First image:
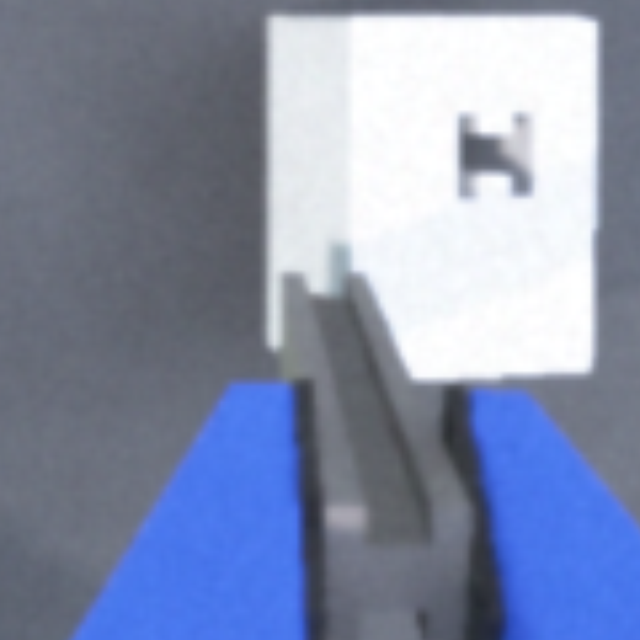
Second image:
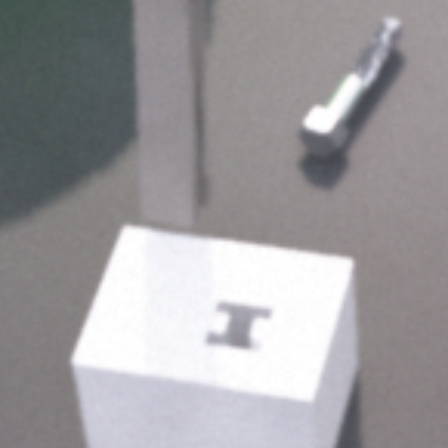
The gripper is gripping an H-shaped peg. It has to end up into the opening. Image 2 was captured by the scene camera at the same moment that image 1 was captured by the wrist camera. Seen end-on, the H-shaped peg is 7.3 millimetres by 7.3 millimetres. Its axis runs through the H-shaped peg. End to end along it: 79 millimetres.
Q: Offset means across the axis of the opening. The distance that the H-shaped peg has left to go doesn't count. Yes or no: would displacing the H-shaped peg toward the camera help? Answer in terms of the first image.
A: No
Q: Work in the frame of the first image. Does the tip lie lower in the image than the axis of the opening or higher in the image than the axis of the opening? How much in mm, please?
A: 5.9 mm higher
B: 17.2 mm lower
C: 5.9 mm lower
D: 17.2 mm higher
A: B
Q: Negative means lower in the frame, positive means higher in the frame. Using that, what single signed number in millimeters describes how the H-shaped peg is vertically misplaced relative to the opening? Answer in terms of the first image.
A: -17.2 mm
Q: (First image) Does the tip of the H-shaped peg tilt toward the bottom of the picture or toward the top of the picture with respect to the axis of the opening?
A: Up
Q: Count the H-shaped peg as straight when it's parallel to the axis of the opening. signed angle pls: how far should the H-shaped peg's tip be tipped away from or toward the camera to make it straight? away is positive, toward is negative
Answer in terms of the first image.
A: -16°
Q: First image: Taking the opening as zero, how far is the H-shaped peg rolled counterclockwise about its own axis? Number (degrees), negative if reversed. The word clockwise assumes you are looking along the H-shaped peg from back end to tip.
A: -2
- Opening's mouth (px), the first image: (495, 155)
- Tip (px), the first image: (322, 314)
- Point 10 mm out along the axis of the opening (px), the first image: (545, 163)
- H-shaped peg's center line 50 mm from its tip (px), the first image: (359, 447)
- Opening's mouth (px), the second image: (239, 325)
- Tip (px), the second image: (175, 210)
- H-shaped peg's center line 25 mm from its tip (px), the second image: (171, 46)
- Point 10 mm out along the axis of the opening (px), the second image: (234, 276)
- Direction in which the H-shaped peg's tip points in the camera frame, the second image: [-0.01, 0.90, 0.43]
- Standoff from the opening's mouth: 1.4 mm
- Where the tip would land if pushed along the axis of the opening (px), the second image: (176, 216)
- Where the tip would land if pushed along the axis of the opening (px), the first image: (317, 312)
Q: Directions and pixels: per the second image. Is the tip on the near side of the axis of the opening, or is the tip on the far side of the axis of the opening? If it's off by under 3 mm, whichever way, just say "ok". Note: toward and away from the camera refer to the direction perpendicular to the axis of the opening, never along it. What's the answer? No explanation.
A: Far side
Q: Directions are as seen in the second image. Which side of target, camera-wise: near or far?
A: Far.
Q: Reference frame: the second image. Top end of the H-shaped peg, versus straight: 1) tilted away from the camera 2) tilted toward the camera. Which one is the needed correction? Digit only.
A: 2
